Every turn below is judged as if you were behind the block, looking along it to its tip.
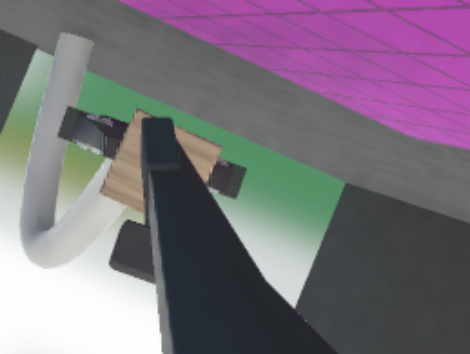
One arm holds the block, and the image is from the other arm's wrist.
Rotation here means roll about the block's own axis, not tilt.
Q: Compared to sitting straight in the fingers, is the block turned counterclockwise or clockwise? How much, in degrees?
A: 5.0° counterclockwise

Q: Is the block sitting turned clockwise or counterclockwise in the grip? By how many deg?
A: 5.0° counterclockwise

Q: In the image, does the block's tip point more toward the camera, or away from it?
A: toward
